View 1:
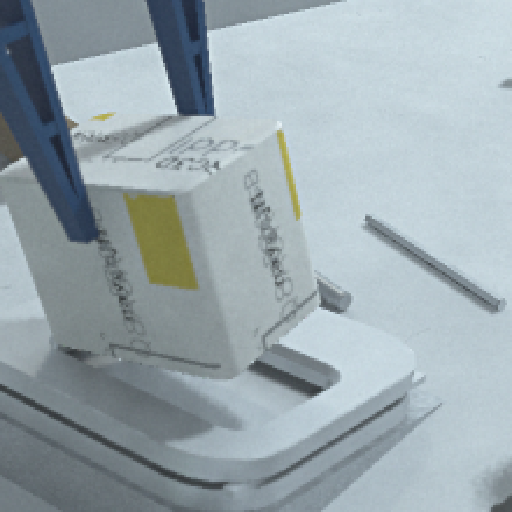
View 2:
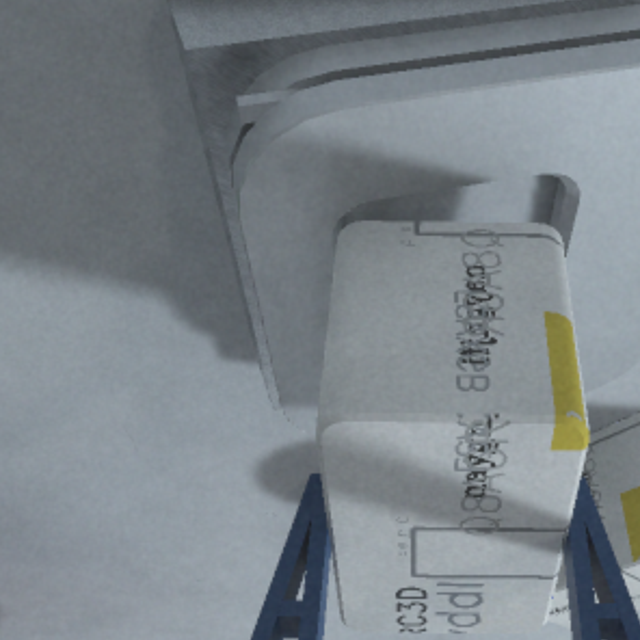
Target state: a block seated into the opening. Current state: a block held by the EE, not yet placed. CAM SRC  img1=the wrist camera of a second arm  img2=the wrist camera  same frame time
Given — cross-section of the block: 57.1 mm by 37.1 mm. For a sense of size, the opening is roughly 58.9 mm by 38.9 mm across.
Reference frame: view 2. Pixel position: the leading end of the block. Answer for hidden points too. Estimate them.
(446, 352)
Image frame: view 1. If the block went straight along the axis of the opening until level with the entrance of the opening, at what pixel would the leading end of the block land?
(182, 360)
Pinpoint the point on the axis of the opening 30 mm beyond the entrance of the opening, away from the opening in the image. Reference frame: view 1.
(203, 238)
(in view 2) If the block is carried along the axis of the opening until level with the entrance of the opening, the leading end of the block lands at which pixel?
(434, 312)
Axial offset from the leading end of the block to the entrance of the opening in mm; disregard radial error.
9.6 mm
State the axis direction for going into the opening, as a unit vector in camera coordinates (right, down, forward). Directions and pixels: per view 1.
[-0.08, 0.90, 0.44]
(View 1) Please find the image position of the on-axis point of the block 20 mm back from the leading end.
(163, 246)
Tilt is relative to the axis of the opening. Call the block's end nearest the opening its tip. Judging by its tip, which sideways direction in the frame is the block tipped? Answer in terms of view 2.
Right
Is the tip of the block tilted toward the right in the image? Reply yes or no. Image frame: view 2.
yes
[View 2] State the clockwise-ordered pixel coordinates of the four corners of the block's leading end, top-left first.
(340, 221), (560, 224), (526, 451), (359, 450)
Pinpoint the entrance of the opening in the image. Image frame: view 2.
(450, 312)
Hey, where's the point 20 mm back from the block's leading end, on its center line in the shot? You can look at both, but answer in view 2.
(446, 431)
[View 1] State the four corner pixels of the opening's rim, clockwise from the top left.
(47, 339), (156, 297), (341, 374), (240, 430)
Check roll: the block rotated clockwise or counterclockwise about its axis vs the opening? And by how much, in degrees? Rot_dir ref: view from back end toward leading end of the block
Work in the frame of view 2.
0°
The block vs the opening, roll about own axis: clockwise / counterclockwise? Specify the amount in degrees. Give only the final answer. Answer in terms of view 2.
0°
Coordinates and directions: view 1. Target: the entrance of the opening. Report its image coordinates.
(193, 357)
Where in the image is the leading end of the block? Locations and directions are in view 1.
(184, 323)
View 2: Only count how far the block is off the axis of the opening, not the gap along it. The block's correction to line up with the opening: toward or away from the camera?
Away
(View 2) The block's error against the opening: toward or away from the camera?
Toward
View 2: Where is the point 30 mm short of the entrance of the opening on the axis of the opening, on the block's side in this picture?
(491, 444)
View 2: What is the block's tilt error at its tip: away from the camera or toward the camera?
The tip is off by 15° away from the camera.
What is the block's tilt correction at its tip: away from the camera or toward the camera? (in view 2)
The tip needs 15° toward the camera.
